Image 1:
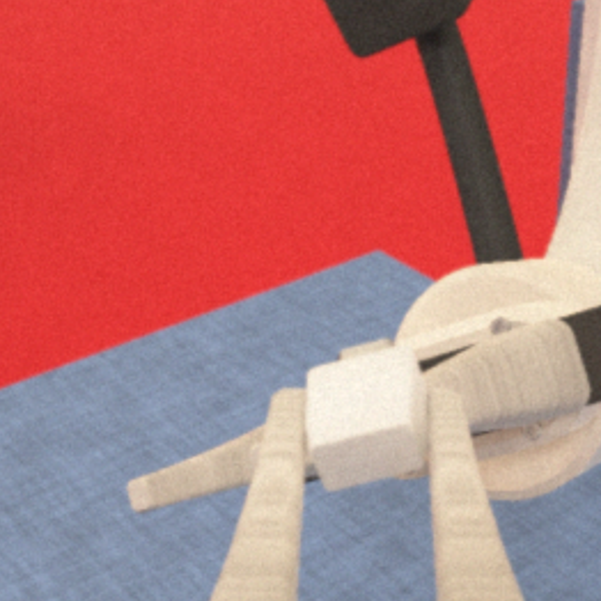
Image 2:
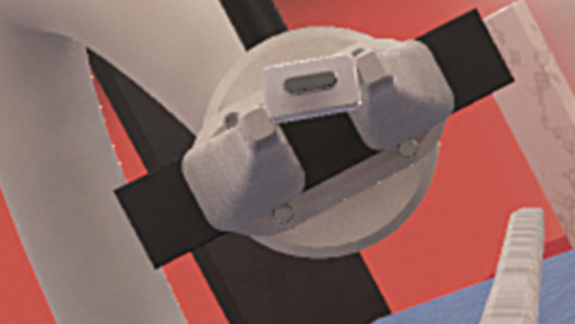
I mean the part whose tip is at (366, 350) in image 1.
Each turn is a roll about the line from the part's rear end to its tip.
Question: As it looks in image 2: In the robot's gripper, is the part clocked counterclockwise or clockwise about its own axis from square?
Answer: clockwise
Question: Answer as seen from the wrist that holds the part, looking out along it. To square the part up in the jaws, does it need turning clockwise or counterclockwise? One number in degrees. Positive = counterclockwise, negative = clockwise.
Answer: -18
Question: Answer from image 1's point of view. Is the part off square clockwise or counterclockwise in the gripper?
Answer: counterclockwise
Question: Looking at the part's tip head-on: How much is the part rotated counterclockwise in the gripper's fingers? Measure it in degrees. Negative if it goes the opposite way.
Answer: -18
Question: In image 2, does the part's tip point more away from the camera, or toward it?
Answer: toward
